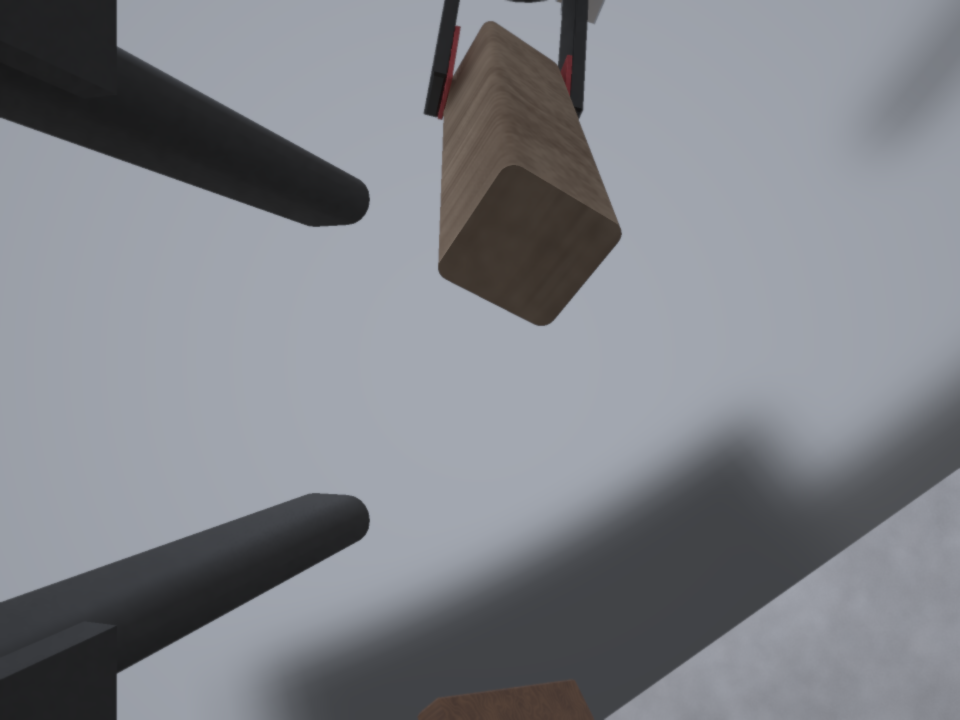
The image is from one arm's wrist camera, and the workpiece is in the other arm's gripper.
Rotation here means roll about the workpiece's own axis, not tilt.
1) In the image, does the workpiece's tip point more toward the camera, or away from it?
Toward

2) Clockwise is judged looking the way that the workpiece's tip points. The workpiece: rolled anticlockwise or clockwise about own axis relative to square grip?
Anticlockwise
